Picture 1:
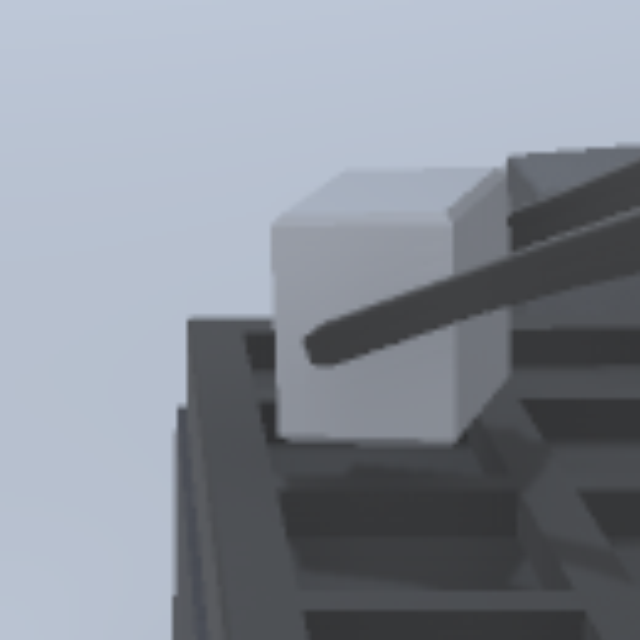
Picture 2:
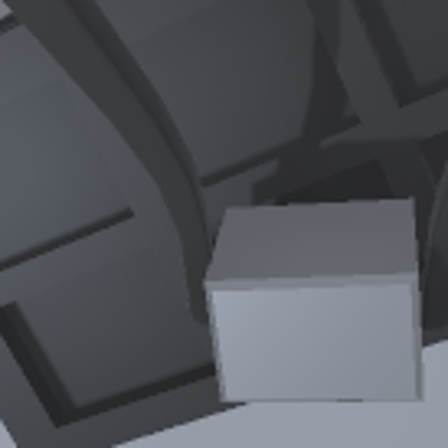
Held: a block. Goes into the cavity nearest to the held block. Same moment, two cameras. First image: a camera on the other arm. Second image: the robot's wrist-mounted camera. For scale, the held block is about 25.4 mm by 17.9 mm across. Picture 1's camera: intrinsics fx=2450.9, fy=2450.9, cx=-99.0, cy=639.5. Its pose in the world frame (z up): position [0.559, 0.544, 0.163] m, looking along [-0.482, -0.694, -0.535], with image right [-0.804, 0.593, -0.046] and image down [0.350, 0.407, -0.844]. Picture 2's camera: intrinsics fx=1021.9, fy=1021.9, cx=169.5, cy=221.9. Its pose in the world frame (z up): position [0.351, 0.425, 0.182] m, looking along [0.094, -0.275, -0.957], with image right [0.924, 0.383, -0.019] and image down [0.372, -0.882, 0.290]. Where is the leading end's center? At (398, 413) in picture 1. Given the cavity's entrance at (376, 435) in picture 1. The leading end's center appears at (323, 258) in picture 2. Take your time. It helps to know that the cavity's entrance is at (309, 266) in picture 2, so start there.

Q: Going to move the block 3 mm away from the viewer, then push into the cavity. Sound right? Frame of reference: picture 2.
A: Not yet. Tilt the block's back end 3° to the left and 3° toward the viewer, pivoting on its leading end. Twist it 20° anticlockwise, as seen from its back end. Then make that move, and push it straight in.

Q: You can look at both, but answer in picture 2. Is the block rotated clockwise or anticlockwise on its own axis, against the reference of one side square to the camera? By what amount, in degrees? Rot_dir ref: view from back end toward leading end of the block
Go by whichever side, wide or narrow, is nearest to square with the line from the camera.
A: 10° anticlockwise

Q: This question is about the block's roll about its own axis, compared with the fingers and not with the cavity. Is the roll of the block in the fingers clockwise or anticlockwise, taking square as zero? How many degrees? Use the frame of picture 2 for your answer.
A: 5° anticlockwise
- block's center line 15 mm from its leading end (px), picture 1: (394, 270)
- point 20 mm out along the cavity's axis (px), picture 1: (383, 247)
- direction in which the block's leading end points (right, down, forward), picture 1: [0.09, 0.94, 0.34]
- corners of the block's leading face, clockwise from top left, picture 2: (235, 211), (405, 202), (410, 304), (247, 309)
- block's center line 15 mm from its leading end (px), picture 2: (317, 311)
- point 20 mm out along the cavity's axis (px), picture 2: (294, 331)
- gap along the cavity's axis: 3 mm
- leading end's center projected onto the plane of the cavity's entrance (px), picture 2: (325, 248)
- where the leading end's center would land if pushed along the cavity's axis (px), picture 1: (396, 443)
